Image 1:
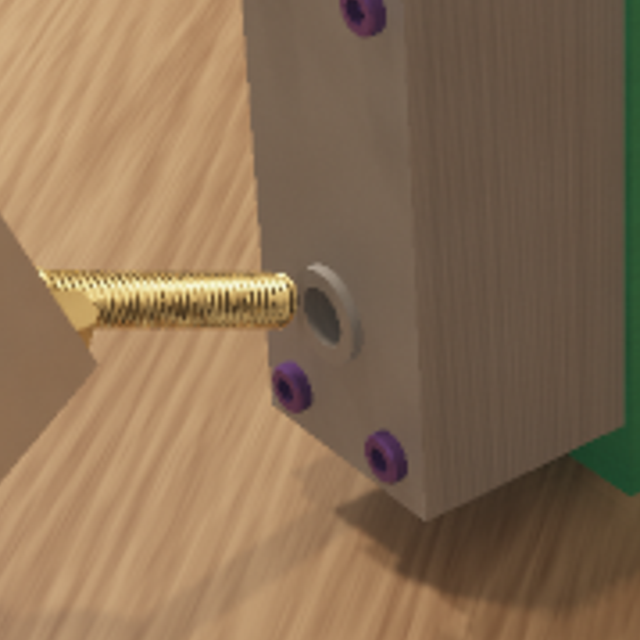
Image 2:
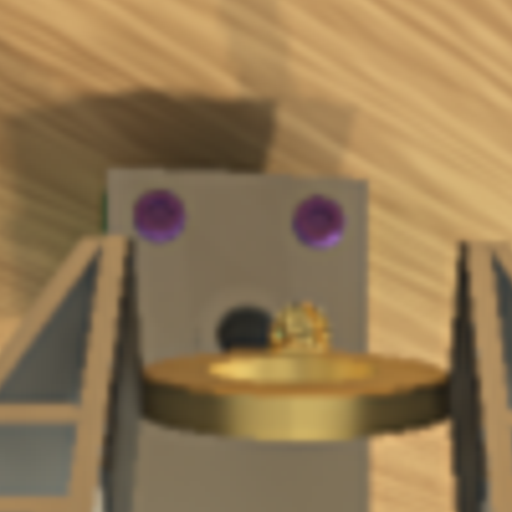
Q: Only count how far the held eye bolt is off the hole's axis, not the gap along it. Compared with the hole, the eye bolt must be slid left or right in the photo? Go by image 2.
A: Left

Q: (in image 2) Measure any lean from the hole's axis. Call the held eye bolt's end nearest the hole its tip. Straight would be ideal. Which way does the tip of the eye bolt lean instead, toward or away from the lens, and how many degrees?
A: Away from the lens, 25°
